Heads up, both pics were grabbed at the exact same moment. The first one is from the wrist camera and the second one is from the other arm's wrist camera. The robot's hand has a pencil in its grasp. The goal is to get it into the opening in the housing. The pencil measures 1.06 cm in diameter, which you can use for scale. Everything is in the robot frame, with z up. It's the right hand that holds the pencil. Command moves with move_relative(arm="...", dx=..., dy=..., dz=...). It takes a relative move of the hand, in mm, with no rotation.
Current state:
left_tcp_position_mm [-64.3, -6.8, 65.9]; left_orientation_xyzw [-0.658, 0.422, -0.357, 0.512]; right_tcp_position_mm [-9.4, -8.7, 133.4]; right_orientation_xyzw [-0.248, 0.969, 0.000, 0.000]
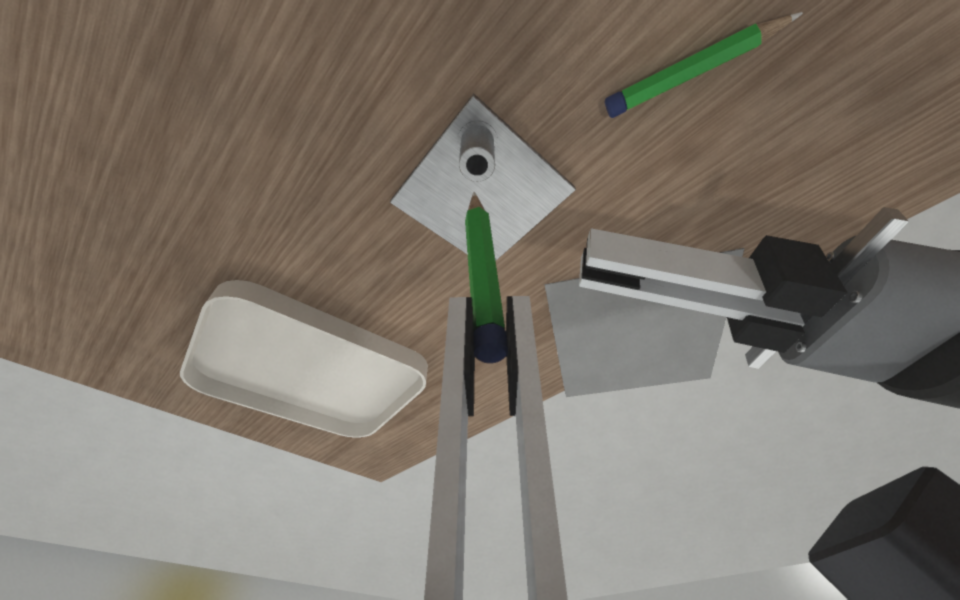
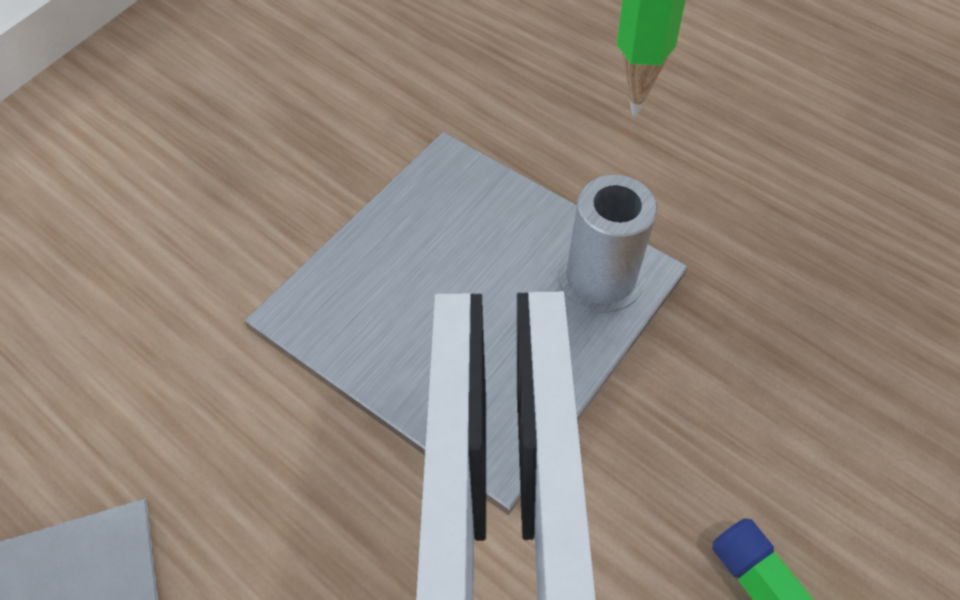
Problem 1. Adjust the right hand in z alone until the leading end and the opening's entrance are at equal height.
move_relative(arm="right", dx=0.0, dy=0.0, dz=-26.5)
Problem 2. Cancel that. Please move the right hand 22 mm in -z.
move_relative(arm="right", dx=0.0, dy=0.0, dz=-22.0)
